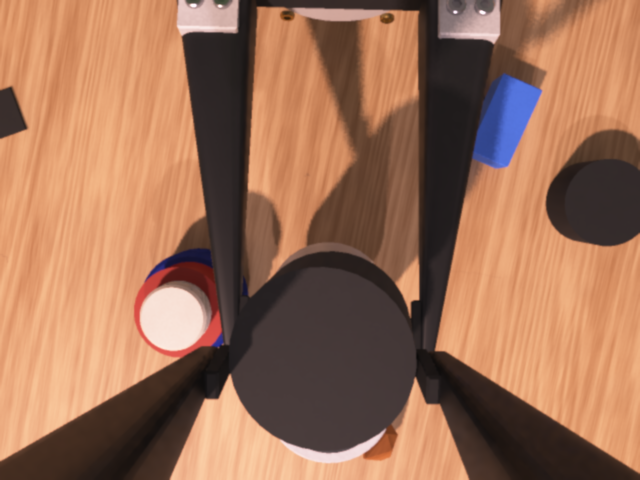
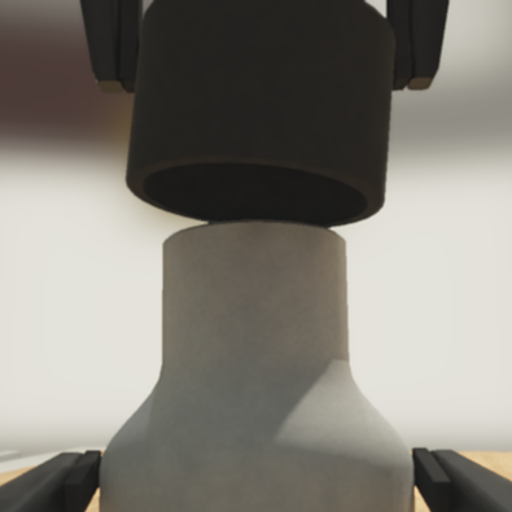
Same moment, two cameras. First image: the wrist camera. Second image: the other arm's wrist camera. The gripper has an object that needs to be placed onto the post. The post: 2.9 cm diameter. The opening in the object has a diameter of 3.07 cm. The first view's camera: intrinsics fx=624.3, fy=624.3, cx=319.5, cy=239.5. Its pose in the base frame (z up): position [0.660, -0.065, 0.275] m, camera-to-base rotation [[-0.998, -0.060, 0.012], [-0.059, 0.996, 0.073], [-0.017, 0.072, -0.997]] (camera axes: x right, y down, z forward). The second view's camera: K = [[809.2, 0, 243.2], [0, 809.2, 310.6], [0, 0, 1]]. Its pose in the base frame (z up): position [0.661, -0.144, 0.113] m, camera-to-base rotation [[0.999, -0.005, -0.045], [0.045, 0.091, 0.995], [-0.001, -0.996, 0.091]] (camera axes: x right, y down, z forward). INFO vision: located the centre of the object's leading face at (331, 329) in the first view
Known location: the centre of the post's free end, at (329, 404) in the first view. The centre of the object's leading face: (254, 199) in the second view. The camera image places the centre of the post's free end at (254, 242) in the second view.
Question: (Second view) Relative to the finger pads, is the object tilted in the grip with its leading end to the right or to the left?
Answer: left
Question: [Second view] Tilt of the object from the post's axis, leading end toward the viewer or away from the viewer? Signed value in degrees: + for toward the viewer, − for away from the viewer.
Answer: -1
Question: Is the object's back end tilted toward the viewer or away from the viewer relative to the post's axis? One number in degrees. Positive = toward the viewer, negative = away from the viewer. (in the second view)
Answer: 1
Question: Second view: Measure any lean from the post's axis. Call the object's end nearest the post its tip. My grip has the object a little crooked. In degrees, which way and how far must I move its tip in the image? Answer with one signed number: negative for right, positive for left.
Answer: -5°
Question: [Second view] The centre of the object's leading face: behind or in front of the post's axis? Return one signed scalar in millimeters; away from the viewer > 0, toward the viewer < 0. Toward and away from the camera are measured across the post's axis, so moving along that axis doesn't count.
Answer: -18
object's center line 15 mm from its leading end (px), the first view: (324, 348)
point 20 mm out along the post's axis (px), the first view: (329, 444)
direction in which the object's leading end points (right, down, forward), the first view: [0.10, -0.11, 0.99]
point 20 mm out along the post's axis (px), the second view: (253, 122)
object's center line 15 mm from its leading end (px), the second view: (263, 94)
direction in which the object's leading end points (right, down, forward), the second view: [-0.08, 0.99, -0.13]
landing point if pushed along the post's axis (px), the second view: (254, 211)
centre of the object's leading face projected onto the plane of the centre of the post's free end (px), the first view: (331, 327)
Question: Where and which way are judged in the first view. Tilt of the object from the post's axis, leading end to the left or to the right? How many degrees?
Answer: 5° right
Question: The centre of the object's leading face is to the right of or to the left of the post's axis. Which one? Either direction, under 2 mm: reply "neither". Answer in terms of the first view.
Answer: neither
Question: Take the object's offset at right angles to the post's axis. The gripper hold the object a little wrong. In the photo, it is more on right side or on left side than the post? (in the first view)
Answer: Right side
